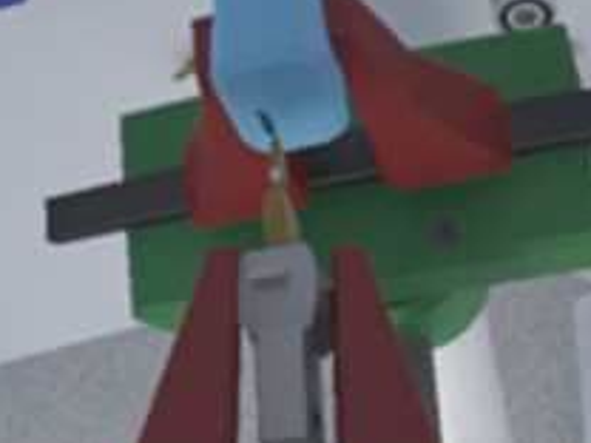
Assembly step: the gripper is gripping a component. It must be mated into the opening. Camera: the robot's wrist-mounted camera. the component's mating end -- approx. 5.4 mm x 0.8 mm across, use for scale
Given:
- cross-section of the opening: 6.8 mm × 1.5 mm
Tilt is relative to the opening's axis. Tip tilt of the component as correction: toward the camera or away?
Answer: As correction, the tip should be tilted 3.2° toward the camera.
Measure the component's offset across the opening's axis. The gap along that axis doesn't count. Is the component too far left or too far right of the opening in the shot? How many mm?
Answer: Right, 1.4 mm
